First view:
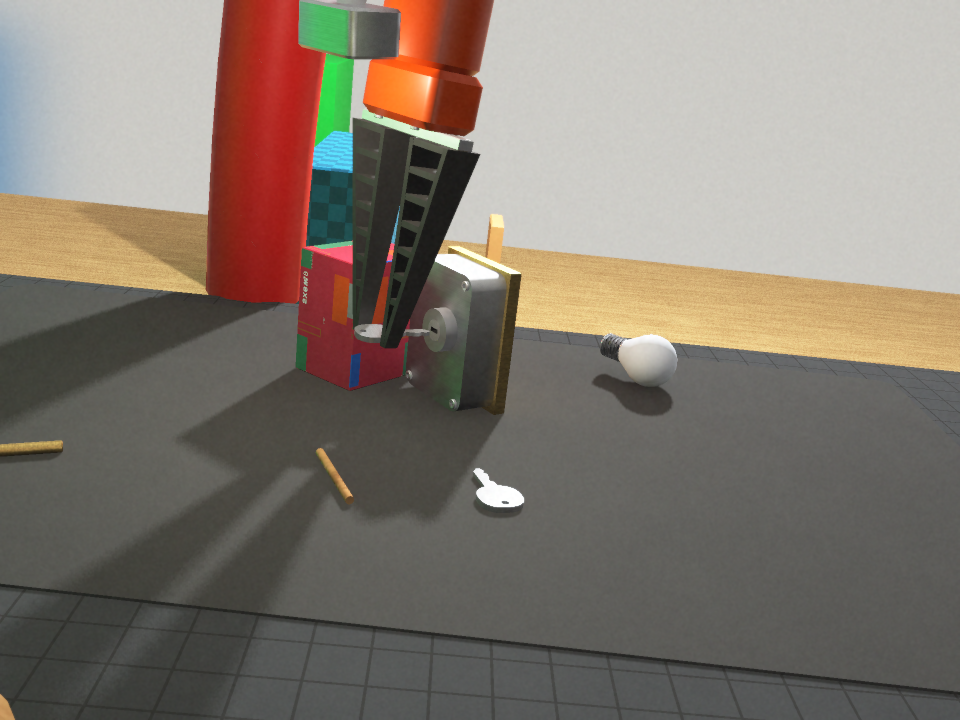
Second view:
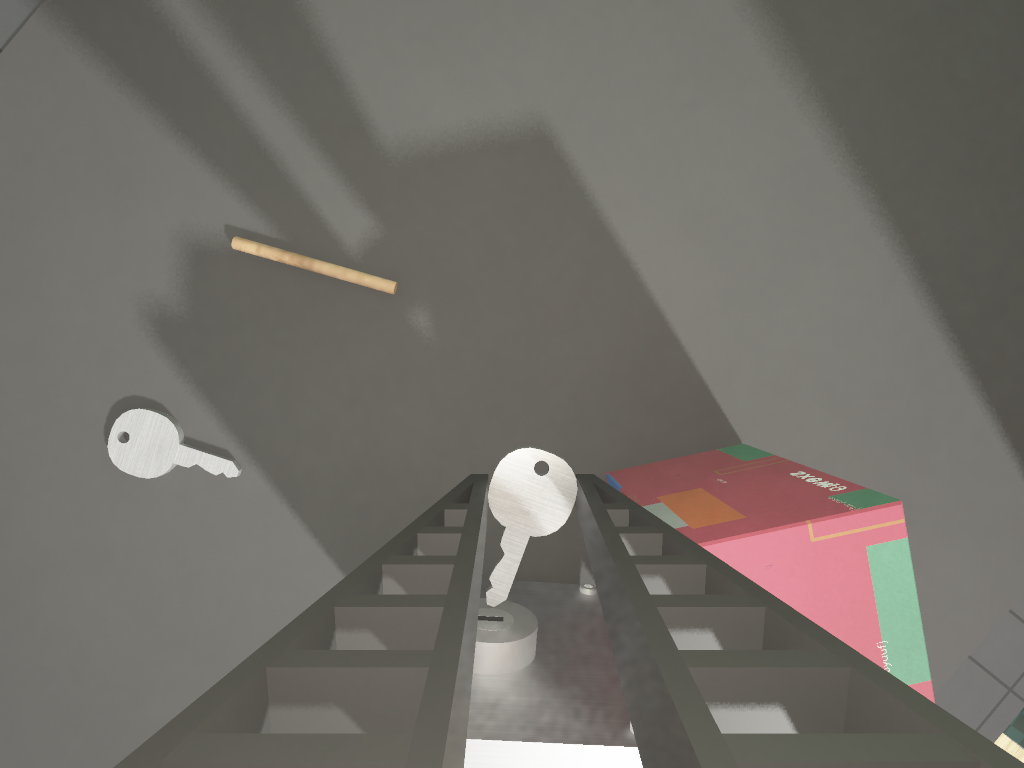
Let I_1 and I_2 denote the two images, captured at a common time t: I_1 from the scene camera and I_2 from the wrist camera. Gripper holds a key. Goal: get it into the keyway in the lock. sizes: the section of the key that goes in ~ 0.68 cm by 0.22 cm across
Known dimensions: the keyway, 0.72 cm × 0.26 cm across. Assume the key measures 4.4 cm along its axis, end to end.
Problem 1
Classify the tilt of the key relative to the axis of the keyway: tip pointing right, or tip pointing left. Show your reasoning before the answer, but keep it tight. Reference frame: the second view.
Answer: Tip at (490, 604)
30 mm back along its center line: (529, 499)
If it were straight, that would be at (498, 493)
The difference has a component of 31.1 px right
At about 3.78 px/mm, that's 31.1 / 3.78 = 8.2 mm
Its tail end leans asin(8.2 / 30) = 16° that way, so its tip points left
So: Left
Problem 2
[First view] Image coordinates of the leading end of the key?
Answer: (429, 332)
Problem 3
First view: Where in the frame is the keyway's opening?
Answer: (434, 330)
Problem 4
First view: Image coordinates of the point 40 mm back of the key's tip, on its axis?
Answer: (361, 333)
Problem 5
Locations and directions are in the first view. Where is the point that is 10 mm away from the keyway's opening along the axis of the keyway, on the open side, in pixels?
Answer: (419, 331)
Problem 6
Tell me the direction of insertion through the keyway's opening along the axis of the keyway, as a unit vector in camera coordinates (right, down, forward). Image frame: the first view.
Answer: [0.82, -0.10, 0.57]
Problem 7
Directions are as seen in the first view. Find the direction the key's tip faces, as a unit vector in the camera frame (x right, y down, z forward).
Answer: [0.94, -0.02, 0.34]
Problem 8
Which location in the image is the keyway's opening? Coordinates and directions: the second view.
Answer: (489, 618)
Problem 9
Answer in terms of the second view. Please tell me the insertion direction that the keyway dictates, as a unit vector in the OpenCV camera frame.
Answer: [-0.07, 1.00, 0.05]
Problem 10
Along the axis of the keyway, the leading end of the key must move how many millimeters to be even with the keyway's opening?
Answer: 3.4 mm
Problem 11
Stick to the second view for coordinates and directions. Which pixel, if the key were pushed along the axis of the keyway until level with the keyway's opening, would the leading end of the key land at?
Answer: (489, 616)
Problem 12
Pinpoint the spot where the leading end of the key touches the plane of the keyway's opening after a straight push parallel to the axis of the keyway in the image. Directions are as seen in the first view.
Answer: (434, 332)
